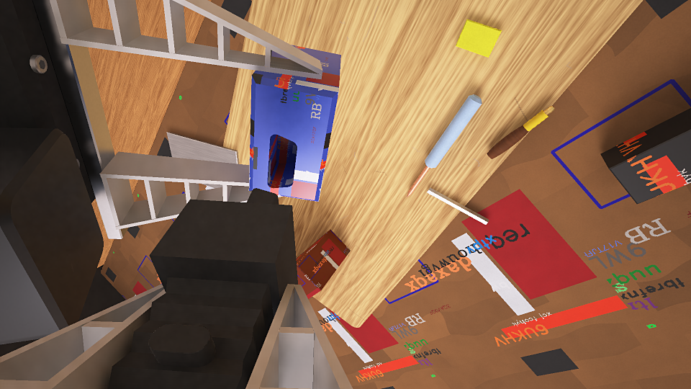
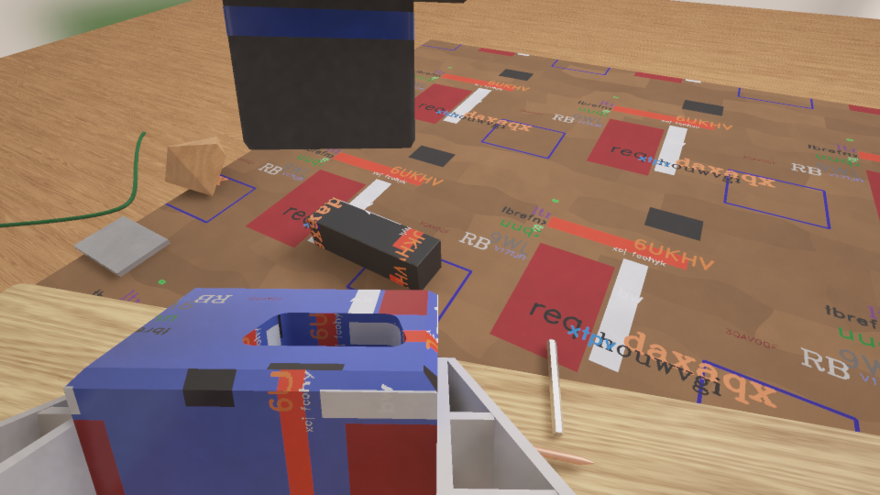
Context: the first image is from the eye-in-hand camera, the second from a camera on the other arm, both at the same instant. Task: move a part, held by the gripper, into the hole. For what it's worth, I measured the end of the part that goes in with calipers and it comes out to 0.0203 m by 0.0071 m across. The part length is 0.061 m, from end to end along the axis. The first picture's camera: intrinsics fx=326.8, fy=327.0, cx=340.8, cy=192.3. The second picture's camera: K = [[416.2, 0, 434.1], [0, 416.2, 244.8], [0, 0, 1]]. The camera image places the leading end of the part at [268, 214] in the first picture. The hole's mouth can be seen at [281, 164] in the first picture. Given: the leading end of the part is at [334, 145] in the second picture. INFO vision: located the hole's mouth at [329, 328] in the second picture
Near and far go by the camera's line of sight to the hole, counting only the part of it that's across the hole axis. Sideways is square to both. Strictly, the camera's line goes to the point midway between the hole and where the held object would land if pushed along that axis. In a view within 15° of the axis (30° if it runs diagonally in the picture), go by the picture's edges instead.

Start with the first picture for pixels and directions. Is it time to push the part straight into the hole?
Not yet. Tilt the part's tail end 2° right, pivoting on its tip. Turn it 9° clockwise, as seen from its tail end. Move the part 2.2 mm to the near side. Then push it straight in.
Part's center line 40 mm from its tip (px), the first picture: [222, 339]
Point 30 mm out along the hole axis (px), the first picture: [265, 217]
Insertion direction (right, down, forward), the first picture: [0.02, -0.58, 0.81]
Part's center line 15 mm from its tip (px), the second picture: [324, 12]
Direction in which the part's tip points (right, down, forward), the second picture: [-0.01, 0.94, 0.35]
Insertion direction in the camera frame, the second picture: [-0.01, 0.95, 0.31]
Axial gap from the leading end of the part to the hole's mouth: 26.0 mm
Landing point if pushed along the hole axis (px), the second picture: [346, 326]
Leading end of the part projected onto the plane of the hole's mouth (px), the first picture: [282, 169]
